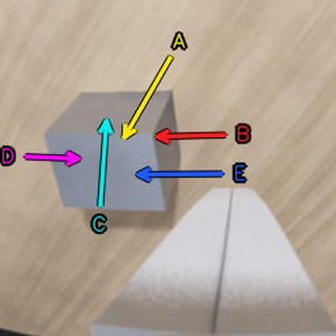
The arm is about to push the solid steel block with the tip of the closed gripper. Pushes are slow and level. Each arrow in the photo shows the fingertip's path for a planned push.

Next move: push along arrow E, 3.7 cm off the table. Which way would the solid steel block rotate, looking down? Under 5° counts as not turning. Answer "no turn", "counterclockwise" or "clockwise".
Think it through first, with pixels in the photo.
The push goes from (221, 173) to (138, 174).
In the photo, it goes mostly left.
The center of mass is at (118, 147). Projected to the push's height, it's at (110, 162).
The push's line passes below the center of mass.
Pushing left, below the center of mass, turns it clockwise.
Answer: clockwise
